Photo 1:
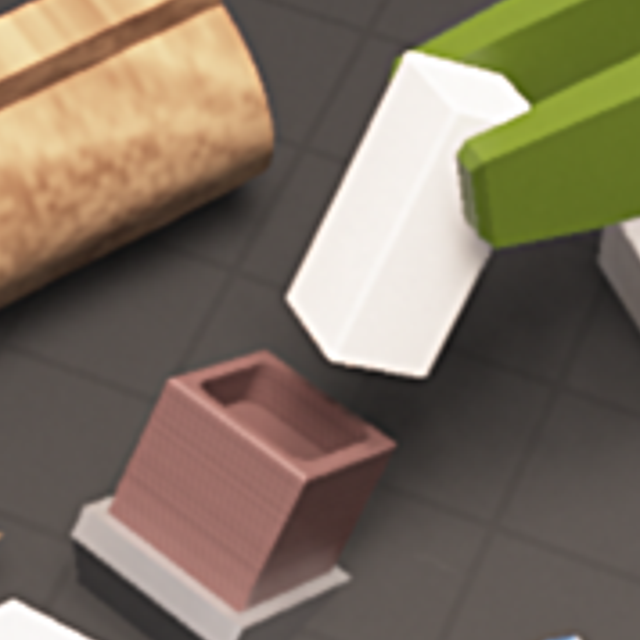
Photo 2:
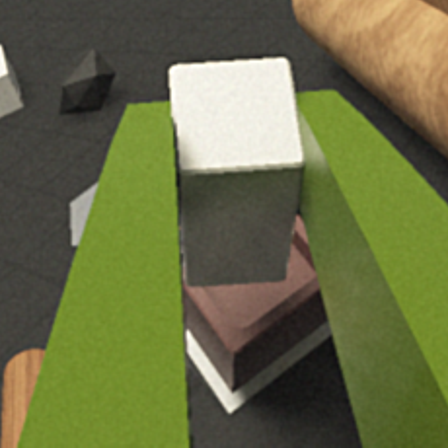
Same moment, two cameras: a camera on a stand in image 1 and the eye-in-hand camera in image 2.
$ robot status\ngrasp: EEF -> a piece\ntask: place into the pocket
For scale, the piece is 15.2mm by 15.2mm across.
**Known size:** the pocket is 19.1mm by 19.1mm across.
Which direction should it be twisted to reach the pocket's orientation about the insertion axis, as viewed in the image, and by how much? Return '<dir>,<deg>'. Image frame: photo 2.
counterclockwise,31
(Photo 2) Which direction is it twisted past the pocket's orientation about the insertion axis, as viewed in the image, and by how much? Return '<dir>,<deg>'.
clockwise,31
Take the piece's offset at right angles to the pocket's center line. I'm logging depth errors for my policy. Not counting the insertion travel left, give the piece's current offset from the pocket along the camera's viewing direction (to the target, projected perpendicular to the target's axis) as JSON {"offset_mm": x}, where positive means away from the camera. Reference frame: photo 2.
{"offset_mm": -3.2}
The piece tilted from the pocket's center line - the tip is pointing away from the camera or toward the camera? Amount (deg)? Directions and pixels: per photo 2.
1 degree away
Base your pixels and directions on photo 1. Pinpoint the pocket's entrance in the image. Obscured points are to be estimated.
(285, 410)
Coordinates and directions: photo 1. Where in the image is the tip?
(355, 338)
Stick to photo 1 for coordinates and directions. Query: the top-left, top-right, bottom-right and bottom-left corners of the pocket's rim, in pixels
(191, 383), (268, 360), (376, 437), (302, 465)
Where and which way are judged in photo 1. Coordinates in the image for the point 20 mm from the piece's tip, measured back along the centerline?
(420, 209)
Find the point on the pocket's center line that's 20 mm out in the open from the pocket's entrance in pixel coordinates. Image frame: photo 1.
(346, 285)
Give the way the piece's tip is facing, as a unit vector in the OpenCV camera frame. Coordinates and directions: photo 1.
[-0.41, 0.83, 0.38]
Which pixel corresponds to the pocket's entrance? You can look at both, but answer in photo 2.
(246, 254)
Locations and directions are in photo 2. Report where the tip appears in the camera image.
(231, 236)
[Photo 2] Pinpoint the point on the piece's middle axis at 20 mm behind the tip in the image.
(232, 177)
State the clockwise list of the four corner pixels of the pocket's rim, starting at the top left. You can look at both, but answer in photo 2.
(168, 241), (256, 182), (327, 267), (236, 335)
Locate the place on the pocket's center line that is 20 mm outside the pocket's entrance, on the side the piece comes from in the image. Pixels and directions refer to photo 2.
(249, 202)
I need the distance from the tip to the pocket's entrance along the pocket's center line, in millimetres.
14.1
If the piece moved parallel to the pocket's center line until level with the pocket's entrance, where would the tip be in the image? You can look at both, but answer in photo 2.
(230, 271)
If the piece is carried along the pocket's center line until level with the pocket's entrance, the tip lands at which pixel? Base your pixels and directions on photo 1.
(311, 426)
